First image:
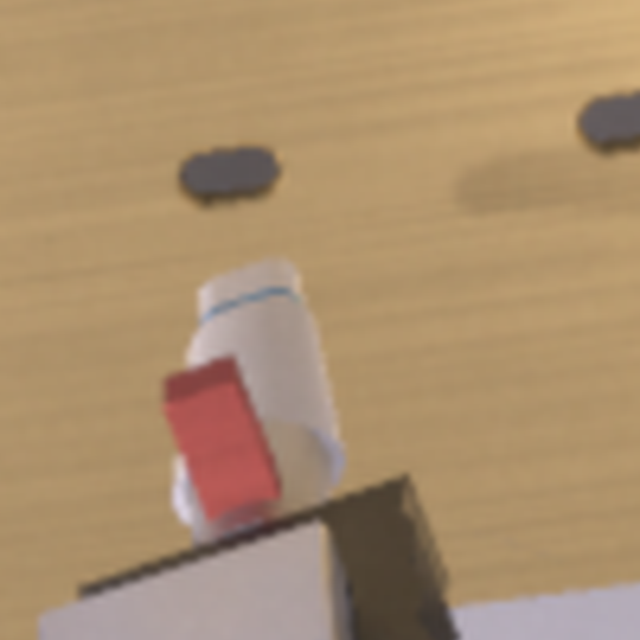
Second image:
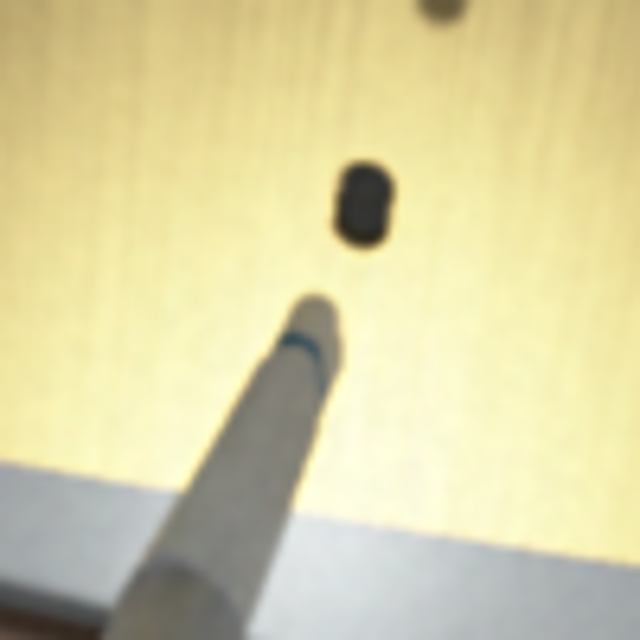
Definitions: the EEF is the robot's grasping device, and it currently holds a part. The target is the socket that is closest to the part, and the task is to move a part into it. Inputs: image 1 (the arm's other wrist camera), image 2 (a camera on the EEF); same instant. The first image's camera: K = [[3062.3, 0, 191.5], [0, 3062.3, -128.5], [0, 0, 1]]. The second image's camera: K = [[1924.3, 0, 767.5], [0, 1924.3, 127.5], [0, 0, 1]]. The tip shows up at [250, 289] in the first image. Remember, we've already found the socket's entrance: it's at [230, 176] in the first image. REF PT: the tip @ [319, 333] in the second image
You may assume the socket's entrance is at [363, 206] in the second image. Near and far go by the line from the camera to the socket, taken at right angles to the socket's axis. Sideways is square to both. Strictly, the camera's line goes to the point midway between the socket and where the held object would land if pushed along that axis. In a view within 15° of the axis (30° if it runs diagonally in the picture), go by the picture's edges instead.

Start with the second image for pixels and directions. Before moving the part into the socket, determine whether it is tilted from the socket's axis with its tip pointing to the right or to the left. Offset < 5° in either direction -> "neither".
neither

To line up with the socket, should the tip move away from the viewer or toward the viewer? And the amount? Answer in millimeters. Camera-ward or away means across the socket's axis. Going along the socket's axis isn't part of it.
away, 1 mm

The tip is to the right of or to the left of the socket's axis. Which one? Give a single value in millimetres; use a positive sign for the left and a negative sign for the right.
0

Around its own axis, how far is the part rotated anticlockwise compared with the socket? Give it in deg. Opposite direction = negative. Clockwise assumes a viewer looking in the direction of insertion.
12

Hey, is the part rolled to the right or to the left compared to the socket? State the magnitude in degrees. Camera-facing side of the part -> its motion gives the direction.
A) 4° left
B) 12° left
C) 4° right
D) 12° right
B
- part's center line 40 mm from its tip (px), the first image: [260, 514]
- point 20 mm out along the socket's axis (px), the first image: [233, 269]
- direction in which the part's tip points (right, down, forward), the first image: [0.00, -0.22, 0.98]
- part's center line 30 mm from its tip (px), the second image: [202, 582]
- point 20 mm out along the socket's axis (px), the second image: [317, 325]
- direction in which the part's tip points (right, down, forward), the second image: [0.03, -0.41, 0.91]
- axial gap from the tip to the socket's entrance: 23 mm
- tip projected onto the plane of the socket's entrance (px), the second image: [372, 195]
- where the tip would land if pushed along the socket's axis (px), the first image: [245, 182]
